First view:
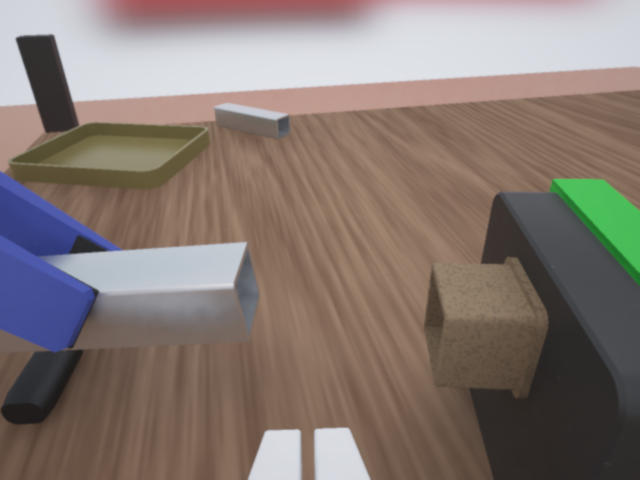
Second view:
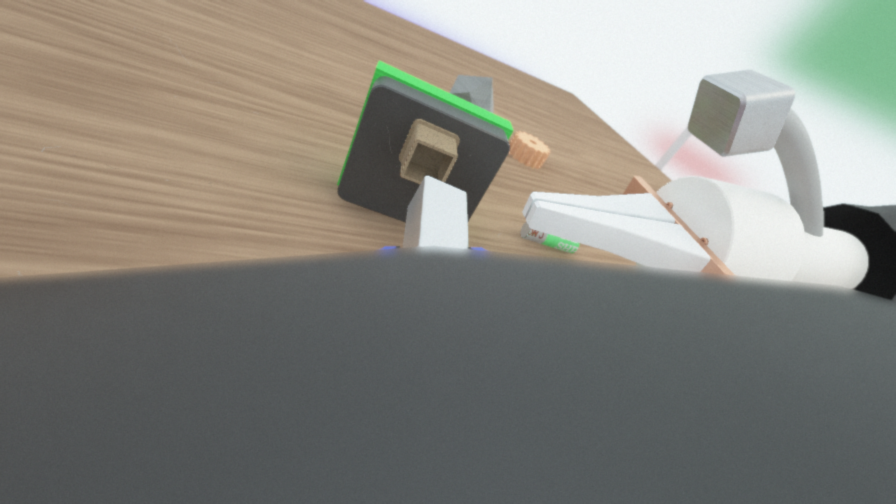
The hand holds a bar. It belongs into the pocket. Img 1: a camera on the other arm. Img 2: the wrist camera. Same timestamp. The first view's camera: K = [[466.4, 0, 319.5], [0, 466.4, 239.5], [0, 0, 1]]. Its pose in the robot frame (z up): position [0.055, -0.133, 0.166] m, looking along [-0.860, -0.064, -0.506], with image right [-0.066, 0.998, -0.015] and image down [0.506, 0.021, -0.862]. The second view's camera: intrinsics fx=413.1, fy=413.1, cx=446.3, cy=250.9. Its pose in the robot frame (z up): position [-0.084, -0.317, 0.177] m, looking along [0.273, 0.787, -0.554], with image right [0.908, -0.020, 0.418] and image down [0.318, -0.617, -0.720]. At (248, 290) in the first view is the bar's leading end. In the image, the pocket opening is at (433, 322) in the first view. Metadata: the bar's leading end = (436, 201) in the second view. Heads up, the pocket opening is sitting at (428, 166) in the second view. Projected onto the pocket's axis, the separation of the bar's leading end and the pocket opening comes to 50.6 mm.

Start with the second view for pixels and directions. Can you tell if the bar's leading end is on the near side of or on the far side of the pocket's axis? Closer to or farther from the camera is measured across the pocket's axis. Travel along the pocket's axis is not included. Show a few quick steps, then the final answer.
The second view: tip at (436, 201), pocket at (428, 166)
The first view: tip at (248, 290), pocket at (433, 322)
Let g be the gap along the axis, d the offset away from the second view's camera, and s the offset to the right in the second view
s ≈ 4.3 mm
In the second view it looks 14.8 mm out along the axis: 0.45 g + 0.89 d - 0.02 s = 14.8
In the first view it looks 48.7 mm out along the axis: 0.98 g + 0.05 d - 0.17 s = 48.7
Solving: g = 50.9 mm, d = -9.0 mm
So: near side
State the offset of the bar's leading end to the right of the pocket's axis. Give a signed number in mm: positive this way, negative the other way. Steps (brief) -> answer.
Tip at (436, 201), pocket at (428, 166)
Gap along the axis ≈ 50.6 mm
Pushed straight in, it lands at (436, 151)
Its miss has a component of 8.0 px right
Scale that way ≈ 1.85 px/mm
Offset = 8.0 / 1.85 = 4.3 mm
So: 4.3
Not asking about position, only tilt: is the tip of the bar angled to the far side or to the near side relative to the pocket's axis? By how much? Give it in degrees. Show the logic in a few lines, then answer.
If it were straight, the bar would be seen about 31° from end-on
It's seen about 36° from end-on
Its back end leans 36 - 31 = 5° to the far side, so its tip points to the near side
So: 5° to the near side
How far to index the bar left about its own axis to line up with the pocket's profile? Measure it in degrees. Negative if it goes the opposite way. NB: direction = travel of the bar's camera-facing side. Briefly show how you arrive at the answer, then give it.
Across its tip, its midline runs from (415, 192) to (456, 209)
Matched to the pocket, that would run from (415, 193) to (457, 208)
So it's rolled about 2° right
So: 2
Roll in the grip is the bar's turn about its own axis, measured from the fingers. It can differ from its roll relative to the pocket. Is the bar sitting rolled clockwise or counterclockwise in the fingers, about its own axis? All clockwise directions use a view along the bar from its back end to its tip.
clockwise
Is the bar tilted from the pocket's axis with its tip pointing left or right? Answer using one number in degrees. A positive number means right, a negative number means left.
2
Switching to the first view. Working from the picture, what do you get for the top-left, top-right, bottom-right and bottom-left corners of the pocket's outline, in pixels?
(432, 270), (444, 317), (434, 378), (424, 326)
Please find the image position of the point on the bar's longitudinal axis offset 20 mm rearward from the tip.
(177, 294)
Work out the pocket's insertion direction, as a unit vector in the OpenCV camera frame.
[1.00, 0.02, -0.06]
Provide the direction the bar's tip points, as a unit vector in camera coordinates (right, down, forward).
[0.99, -0.07, -0.10]
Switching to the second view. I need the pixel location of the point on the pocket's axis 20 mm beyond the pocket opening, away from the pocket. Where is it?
(427, 184)
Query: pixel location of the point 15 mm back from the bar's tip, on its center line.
(435, 222)
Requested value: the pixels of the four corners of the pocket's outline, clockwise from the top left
(418, 142), (453, 157), (438, 188), (403, 174)
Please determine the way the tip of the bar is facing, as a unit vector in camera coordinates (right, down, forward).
[0.01, -0.69, 0.73]
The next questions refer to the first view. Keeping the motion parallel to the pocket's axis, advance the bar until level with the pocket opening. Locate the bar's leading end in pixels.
(437, 296)
